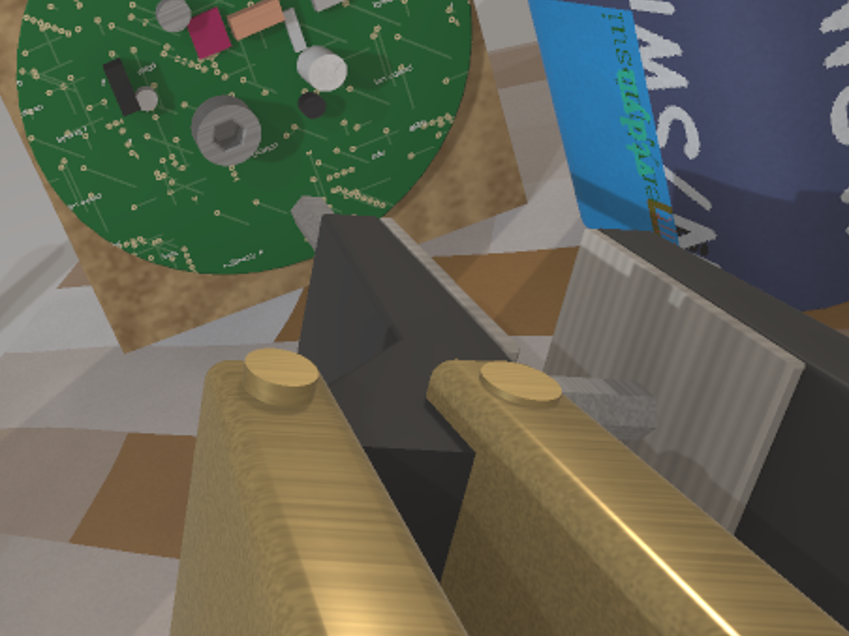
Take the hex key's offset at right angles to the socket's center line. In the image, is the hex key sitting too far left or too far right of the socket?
Right
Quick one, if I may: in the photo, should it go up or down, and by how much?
Down, 1.5 mm
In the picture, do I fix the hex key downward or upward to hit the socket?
Fix it downward in the picture.
